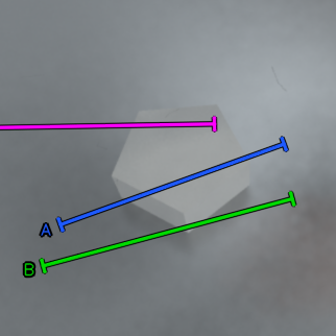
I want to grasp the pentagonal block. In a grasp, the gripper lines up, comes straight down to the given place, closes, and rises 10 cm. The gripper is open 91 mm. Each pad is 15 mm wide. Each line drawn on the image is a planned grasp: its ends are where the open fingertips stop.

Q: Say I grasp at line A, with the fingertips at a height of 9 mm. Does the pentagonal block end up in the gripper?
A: Yes
